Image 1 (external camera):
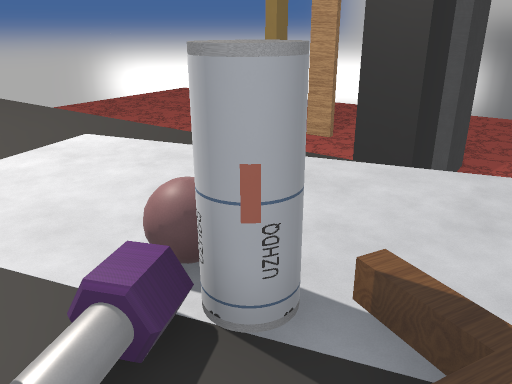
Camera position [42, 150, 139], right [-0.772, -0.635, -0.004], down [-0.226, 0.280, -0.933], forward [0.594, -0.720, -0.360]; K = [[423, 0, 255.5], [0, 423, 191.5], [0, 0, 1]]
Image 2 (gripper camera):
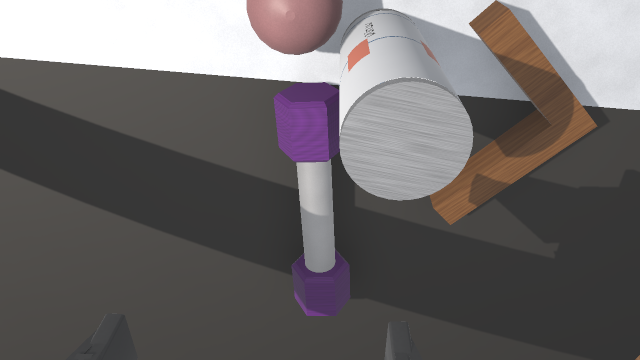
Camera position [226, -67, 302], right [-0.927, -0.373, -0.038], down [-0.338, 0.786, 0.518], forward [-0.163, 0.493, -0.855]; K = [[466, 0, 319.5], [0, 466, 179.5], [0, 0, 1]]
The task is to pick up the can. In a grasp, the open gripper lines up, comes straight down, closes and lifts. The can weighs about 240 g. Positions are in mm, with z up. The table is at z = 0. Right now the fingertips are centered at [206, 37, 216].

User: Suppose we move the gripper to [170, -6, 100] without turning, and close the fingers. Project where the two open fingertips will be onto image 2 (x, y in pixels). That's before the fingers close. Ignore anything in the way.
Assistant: [322, 96] and [477, 97]

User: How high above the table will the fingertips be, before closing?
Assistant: 100 mm

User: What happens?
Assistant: It's held firmly, and lifts cleanly.

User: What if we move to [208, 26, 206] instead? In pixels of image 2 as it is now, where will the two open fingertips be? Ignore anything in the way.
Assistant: [147, 280] and [395, 286]
